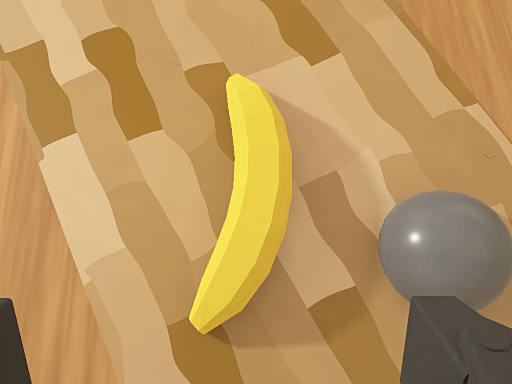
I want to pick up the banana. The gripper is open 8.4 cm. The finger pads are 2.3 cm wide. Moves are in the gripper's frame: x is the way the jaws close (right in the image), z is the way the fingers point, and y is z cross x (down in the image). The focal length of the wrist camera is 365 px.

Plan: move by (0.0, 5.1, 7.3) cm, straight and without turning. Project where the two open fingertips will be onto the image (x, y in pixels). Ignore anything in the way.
(143, 325) and (329, 325)

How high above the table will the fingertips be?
2.6 cm

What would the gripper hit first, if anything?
Nothing
